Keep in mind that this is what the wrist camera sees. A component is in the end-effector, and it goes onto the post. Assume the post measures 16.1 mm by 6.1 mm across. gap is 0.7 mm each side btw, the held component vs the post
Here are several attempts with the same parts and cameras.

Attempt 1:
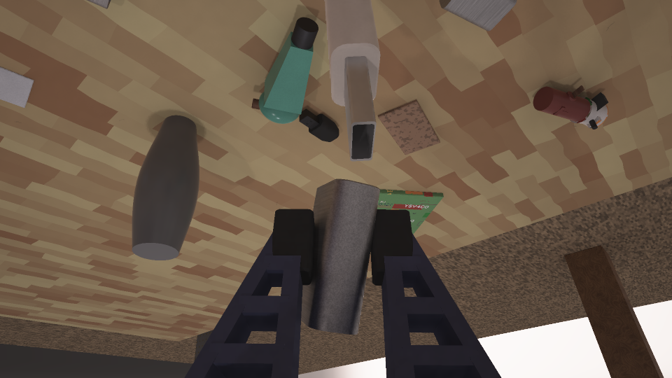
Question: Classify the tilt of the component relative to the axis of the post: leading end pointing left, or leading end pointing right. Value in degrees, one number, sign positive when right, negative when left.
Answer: 15
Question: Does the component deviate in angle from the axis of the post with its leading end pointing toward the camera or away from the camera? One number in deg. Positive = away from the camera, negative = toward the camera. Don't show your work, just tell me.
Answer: -21
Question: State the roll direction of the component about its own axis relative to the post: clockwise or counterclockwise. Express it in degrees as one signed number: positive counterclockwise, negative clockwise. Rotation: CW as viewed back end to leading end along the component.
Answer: -19
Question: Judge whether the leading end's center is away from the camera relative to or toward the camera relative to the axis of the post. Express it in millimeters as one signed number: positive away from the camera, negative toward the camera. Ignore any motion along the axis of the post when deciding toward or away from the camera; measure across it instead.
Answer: 1.6
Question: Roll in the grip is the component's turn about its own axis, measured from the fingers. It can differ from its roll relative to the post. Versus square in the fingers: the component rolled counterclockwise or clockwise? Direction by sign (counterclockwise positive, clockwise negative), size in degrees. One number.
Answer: -17
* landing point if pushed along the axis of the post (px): (343, 148)
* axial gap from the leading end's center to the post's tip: 12.4 mm

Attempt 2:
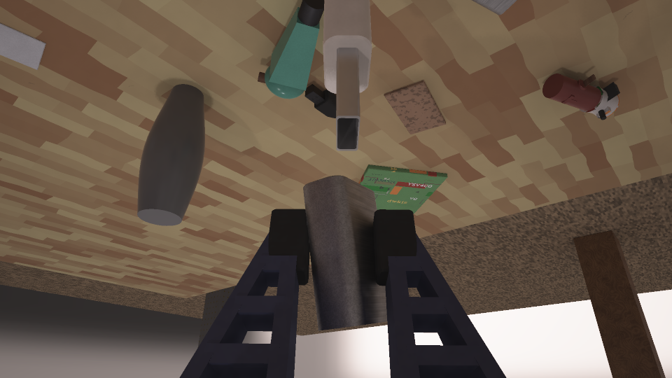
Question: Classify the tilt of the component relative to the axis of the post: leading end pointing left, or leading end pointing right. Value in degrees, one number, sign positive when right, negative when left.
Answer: -7
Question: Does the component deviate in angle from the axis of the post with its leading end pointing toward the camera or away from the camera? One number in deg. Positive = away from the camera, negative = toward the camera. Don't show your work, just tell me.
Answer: -9
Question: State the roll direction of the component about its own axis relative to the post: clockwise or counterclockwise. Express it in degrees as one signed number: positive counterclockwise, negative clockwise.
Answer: 30
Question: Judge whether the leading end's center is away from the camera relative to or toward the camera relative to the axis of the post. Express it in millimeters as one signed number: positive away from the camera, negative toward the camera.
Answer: 0.3
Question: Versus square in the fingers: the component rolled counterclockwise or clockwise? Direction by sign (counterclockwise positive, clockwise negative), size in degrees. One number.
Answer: 29
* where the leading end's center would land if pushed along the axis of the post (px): (340, 135)
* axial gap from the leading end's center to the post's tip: 16.5 mm

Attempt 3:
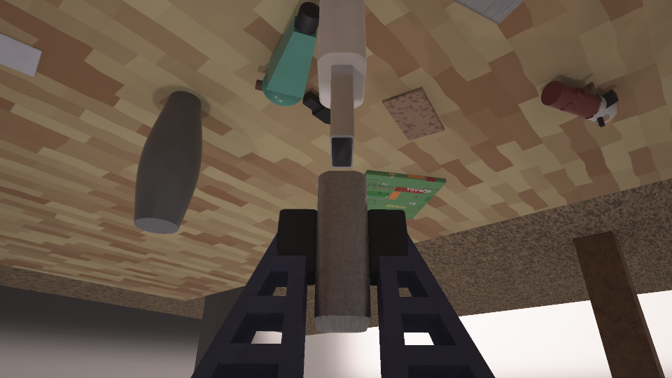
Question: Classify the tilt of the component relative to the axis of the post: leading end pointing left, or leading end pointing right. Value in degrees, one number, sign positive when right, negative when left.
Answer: 0
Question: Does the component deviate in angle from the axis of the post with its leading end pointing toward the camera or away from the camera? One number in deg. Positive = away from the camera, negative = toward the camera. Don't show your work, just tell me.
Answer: 0
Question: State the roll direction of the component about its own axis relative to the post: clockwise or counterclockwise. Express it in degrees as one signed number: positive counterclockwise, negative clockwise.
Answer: 0
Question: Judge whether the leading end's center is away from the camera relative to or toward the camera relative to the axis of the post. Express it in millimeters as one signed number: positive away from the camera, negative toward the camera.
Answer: 0.0
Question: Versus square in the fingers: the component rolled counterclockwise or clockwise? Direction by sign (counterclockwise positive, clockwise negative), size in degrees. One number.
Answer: 0
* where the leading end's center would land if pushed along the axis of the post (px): (341, 152)
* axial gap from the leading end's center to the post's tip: 11.5 mm

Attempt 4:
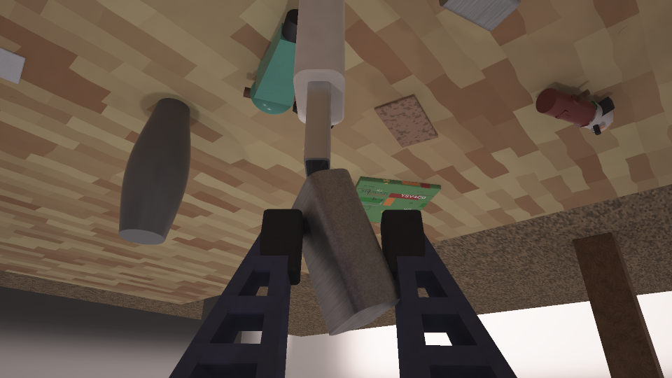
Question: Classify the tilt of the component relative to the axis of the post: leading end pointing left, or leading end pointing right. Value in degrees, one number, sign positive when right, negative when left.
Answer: -20
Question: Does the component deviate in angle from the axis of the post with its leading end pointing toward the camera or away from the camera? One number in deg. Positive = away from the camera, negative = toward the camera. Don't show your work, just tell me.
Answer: 1
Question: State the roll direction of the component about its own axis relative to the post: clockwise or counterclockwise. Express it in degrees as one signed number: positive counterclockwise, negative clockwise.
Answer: -21
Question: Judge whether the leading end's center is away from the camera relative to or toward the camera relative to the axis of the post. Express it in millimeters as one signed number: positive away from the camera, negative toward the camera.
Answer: 2.0
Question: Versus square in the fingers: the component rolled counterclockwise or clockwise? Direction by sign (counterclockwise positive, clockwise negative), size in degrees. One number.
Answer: -21
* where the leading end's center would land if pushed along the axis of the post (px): (318, 178)
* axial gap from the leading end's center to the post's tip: 4.1 mm

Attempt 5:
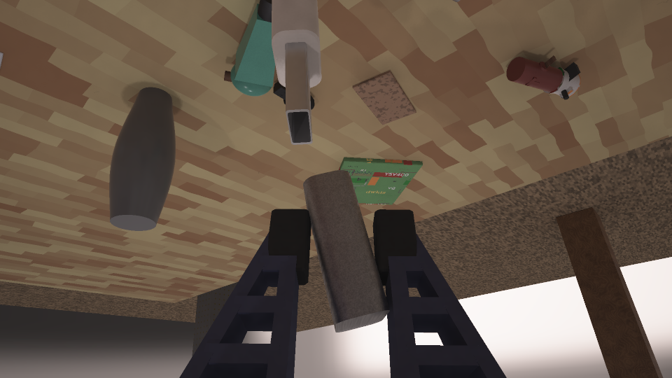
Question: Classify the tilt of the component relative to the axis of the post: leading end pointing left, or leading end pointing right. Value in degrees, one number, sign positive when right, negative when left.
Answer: -10
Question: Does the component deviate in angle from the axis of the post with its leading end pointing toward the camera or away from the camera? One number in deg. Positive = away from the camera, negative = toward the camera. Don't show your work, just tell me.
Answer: -2
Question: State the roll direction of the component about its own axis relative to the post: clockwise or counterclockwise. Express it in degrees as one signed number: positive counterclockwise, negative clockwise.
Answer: 0
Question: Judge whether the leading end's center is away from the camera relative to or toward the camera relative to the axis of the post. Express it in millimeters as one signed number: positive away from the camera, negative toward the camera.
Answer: 0.2
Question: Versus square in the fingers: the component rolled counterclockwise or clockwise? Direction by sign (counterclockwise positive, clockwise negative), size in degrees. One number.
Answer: 0
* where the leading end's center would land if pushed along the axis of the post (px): (322, 127)
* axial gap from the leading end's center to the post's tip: 19.5 mm
